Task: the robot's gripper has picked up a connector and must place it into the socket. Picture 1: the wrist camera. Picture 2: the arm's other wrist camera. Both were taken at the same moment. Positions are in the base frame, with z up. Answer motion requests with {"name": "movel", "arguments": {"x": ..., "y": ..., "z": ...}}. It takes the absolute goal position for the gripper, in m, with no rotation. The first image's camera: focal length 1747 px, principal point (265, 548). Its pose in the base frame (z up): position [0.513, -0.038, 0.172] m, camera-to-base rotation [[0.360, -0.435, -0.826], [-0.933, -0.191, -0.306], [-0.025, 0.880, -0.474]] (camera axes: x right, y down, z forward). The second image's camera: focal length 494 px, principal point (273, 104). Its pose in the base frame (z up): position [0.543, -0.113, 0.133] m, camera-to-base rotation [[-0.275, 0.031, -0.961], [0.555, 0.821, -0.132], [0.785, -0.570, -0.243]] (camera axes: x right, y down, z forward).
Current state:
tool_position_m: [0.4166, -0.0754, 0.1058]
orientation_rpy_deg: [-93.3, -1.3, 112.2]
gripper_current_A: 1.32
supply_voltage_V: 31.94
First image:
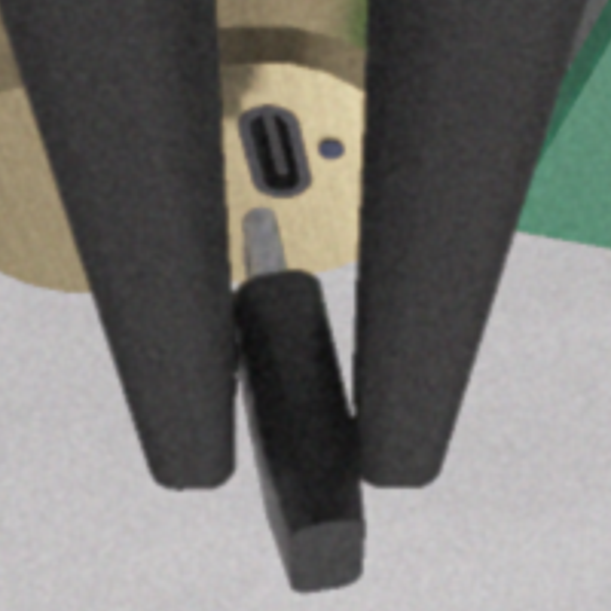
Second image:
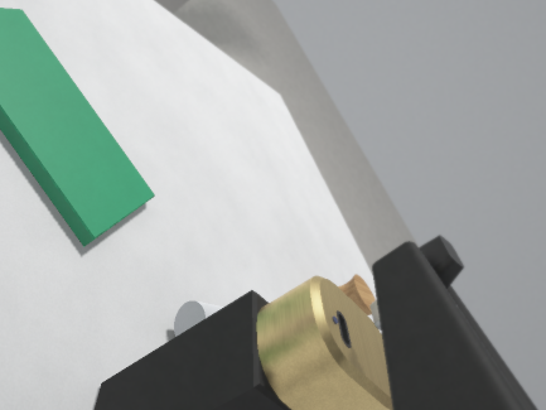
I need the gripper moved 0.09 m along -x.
{"name": "movel", "arguments": {"x": 0.3266, "y": -0.0754, "z": 0.1058}}
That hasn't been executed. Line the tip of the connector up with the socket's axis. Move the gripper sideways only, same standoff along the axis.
{"name": "movel", "arguments": {"x": 0.4163, "y": -0.0766, "z": 0.1058}}
